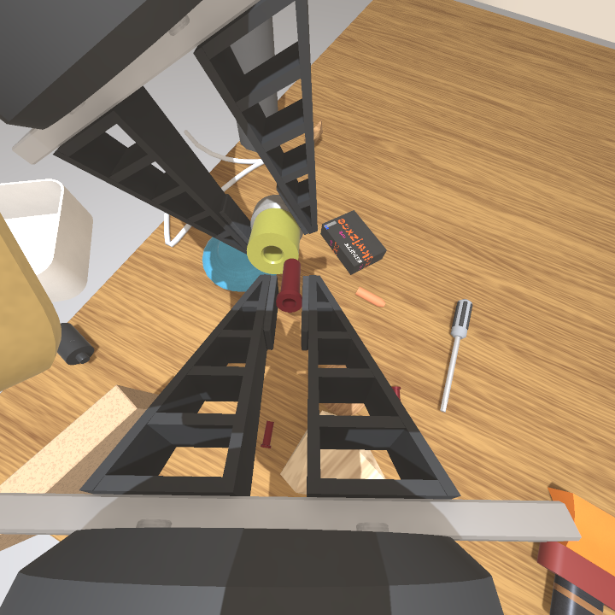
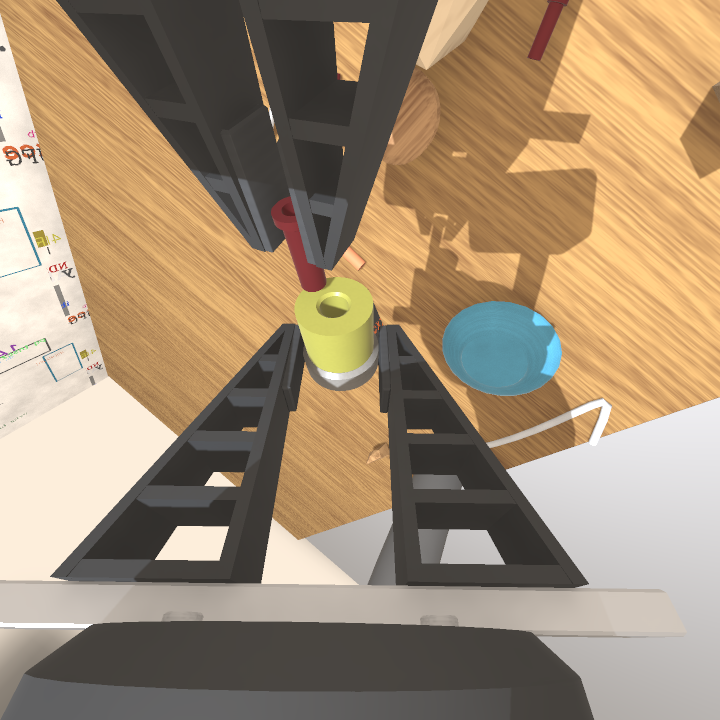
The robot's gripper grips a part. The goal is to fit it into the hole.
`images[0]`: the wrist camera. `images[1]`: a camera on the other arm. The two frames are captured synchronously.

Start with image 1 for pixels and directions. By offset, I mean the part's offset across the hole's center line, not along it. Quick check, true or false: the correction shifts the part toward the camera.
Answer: True
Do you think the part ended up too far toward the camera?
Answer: No
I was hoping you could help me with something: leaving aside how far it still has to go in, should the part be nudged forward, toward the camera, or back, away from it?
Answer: forward
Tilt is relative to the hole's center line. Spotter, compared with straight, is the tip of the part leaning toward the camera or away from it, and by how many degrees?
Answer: Away from the camera, 2.8°
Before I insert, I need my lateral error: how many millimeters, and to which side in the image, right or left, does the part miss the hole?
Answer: 8.2 mm, right
